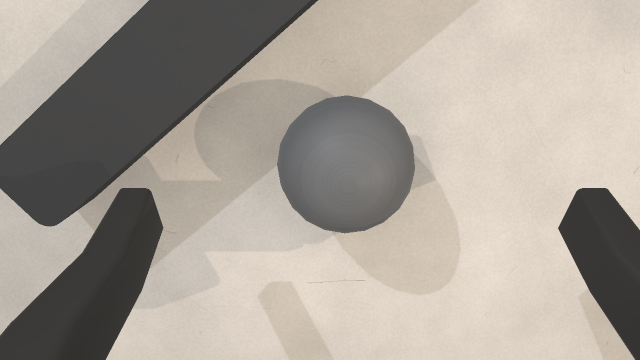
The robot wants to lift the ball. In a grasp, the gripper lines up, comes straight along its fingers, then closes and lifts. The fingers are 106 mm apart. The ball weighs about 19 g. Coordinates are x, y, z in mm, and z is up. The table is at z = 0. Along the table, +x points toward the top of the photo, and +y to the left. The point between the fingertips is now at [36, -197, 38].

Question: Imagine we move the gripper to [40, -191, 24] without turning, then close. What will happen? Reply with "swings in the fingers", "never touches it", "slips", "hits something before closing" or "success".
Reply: success
